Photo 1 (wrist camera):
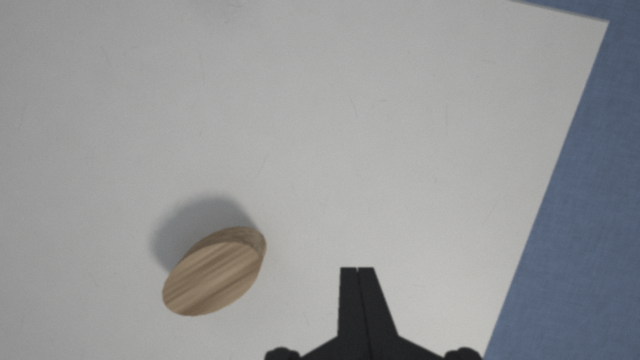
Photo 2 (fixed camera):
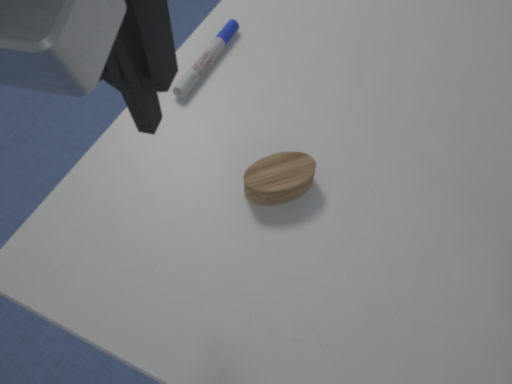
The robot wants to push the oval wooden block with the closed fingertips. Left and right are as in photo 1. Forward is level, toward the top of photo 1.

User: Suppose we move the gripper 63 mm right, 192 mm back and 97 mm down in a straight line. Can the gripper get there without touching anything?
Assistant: Yes.
